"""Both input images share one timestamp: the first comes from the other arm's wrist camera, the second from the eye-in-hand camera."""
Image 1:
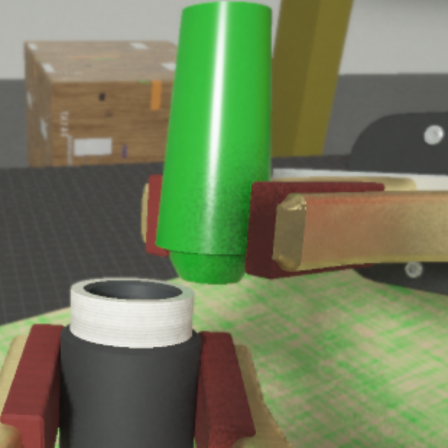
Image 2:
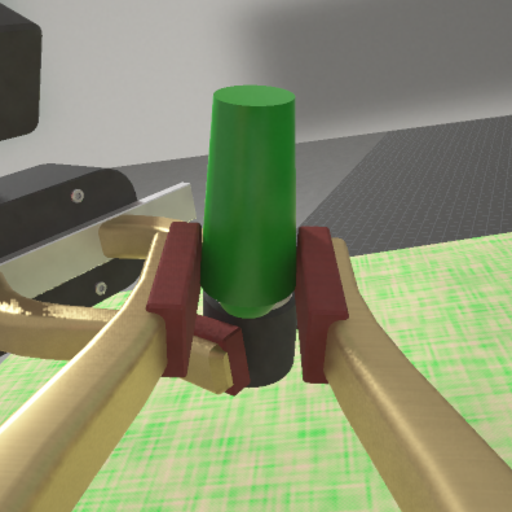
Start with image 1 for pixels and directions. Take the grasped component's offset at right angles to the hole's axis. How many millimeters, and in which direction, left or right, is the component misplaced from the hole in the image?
12.7 mm, right
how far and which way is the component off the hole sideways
12.7 mm right
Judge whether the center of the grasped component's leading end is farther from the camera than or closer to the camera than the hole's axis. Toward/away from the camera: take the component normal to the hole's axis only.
farther
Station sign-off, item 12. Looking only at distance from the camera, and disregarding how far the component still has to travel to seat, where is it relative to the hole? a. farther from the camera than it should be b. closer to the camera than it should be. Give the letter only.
a
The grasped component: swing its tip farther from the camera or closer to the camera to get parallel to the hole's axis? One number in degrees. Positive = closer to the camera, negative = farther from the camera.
0.7
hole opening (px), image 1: (132, 289)
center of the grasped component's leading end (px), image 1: (210, 278)
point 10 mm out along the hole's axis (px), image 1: (135, 226)
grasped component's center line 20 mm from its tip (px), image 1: (217, 160)
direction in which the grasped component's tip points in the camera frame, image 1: [-0.02, 0.97, 0.24]
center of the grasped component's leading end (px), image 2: (247, 302)
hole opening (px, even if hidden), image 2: (252, 262)
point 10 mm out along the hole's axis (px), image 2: (253, 223)
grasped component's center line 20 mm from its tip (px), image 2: (250, 214)
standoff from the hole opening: 0.6 mm
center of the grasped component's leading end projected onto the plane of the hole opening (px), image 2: (247, 305)
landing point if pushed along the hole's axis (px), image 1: (209, 281)
